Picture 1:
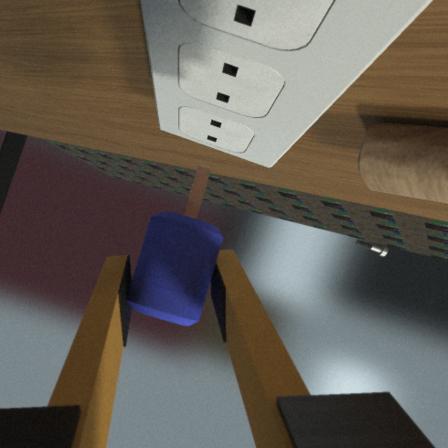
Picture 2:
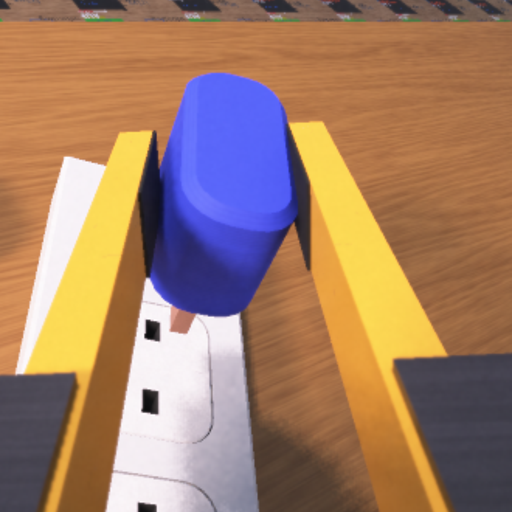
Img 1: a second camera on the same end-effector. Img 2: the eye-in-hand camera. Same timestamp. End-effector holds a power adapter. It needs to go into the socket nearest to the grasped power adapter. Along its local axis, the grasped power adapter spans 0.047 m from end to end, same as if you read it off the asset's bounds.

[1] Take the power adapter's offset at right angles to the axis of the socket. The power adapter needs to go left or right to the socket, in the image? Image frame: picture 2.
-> Right

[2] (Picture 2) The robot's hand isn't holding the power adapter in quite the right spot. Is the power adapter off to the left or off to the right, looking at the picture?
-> It's off to the left.

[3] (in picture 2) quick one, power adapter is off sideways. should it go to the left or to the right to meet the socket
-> to the right

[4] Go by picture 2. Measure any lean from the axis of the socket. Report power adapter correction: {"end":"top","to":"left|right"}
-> {"end":"top","to":"right"}

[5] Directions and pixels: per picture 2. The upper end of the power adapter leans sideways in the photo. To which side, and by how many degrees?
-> Left, 2°

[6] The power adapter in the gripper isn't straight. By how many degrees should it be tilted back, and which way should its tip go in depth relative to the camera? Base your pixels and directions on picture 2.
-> 5°, tip toward the camera
